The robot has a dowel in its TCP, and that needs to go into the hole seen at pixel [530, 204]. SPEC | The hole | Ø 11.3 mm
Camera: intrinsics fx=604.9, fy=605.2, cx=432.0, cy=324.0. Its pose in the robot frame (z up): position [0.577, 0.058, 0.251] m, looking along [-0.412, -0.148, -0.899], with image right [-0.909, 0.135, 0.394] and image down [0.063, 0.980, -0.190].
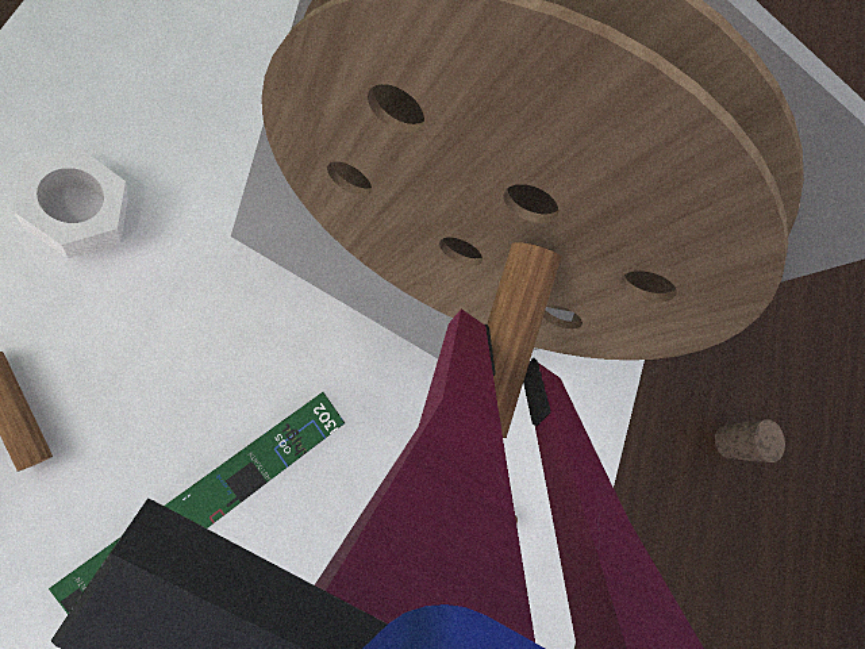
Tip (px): (536, 251)
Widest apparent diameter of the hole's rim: 58 px
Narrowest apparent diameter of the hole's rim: 34 px
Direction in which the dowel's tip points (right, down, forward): [0.30, -0.95, 0.04]
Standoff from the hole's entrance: 2.0 mm
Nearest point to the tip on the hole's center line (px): (527, 212)
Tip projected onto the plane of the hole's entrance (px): (539, 243)
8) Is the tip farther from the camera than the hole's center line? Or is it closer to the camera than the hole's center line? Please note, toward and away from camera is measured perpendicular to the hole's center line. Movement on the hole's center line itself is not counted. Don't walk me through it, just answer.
Farther
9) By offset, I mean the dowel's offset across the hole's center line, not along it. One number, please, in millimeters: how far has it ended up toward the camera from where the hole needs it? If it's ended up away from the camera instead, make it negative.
-12.1 mm
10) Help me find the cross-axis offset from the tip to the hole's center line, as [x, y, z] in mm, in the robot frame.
[7.3, -5.0, 9.5]
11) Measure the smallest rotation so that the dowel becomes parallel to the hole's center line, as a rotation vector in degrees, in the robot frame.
[13, -9, -13]
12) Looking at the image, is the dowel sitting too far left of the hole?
No
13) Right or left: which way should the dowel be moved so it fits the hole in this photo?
left
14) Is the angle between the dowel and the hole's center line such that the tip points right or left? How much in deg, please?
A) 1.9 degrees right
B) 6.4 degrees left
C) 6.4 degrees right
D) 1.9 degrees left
B
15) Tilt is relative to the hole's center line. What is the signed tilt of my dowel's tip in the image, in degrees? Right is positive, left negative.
-6.4°
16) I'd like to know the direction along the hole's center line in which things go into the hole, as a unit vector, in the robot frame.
[-0.56, -0.83, 0.00]
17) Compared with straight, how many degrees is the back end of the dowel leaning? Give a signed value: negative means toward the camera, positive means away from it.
+18.9°
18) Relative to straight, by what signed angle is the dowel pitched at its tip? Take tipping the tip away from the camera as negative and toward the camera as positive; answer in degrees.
+18.9°
